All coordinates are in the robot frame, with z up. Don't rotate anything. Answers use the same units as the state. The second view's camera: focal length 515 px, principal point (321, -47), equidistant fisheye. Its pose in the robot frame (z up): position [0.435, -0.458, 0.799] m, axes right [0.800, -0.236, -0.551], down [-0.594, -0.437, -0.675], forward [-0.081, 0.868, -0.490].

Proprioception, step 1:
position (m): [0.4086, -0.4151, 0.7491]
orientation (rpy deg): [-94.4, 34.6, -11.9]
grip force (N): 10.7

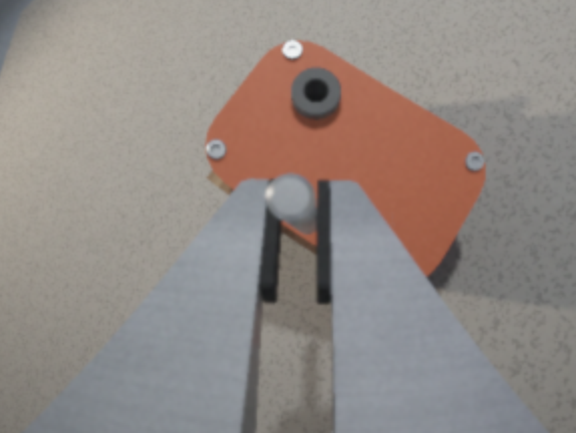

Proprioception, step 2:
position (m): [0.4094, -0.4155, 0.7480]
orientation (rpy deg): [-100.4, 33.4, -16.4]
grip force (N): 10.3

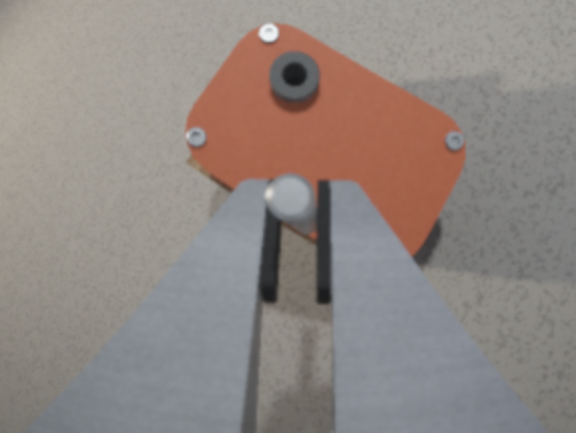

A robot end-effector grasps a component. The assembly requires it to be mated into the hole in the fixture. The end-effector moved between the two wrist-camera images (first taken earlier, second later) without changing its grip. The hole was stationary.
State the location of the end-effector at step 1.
[0.4086, -0.4151, 0.7491]
